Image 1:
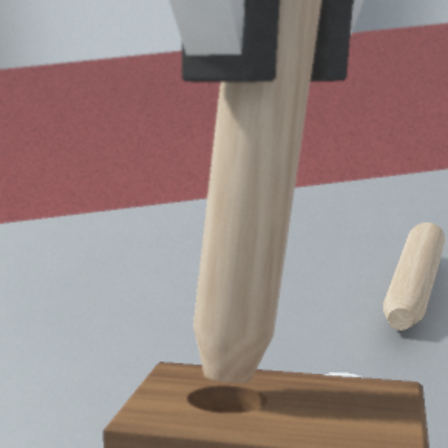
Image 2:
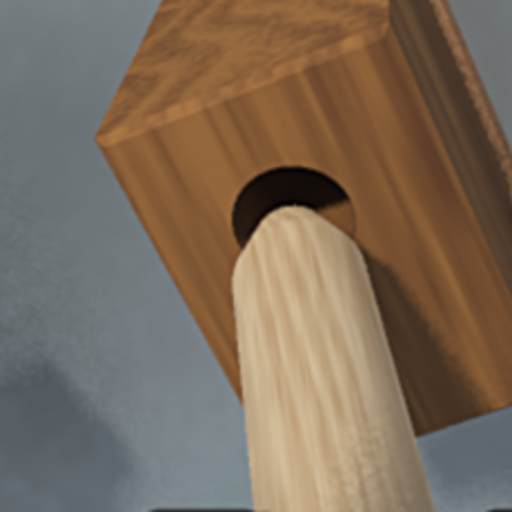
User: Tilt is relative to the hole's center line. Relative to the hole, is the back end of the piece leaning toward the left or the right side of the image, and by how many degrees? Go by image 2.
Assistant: Toward the right side, 9 degrees
